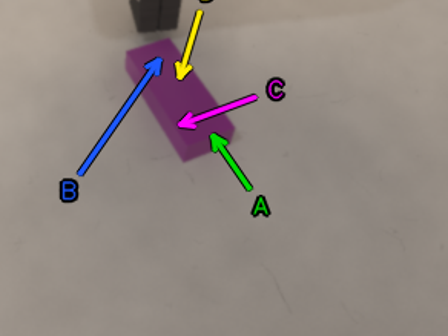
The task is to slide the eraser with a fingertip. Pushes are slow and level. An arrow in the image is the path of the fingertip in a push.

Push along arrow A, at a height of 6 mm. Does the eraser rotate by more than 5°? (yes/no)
no
